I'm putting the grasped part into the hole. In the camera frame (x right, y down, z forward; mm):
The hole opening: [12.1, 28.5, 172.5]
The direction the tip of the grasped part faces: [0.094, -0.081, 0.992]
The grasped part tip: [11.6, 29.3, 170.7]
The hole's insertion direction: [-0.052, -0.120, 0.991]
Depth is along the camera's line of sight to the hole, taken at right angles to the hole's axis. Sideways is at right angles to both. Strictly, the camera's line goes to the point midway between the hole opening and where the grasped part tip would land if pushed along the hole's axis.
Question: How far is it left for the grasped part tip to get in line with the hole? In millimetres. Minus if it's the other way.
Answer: -0.8
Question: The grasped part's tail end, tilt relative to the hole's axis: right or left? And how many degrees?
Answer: left, 7 deg
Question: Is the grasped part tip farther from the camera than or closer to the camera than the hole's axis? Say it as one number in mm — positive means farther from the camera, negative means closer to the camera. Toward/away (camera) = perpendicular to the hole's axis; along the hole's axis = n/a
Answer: +0.3
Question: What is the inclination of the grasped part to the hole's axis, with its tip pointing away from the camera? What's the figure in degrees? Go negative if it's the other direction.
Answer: +5
